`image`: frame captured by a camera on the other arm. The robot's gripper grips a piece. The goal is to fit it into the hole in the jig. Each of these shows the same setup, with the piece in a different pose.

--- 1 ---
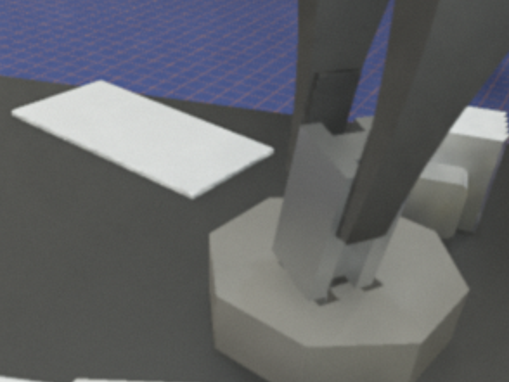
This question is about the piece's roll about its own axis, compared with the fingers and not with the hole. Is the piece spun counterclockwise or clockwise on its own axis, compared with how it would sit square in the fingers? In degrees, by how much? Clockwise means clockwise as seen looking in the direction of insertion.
0°
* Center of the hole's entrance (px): (330, 273)
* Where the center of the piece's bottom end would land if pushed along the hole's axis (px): (319, 279)

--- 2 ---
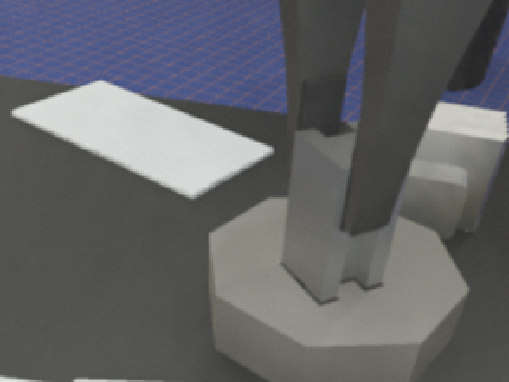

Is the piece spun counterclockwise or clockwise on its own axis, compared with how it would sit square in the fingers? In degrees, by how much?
0°
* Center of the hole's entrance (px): (330, 273)
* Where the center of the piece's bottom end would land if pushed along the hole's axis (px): (330, 273)

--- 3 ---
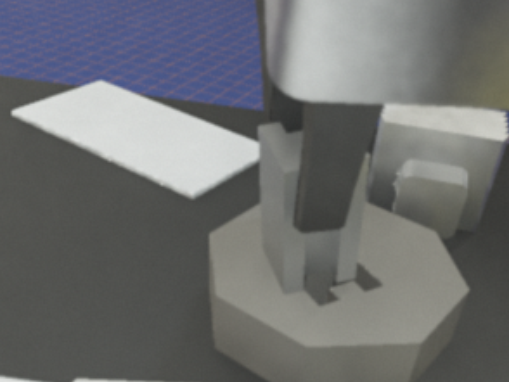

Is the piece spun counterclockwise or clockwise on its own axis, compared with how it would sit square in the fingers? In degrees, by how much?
0°
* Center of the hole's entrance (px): (330, 273)
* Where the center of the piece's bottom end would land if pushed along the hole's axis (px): (306, 268)
